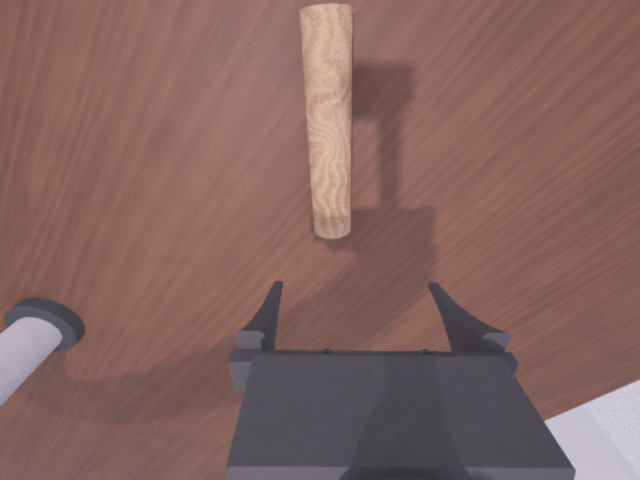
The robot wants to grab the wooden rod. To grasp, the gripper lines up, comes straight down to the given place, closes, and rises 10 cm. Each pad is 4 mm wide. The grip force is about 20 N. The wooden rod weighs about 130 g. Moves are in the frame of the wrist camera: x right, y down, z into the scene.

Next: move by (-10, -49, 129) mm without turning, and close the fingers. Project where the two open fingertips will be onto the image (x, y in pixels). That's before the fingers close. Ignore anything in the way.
(290, 214) and (368, 215)

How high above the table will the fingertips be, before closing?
32 mm

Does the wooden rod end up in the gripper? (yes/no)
no
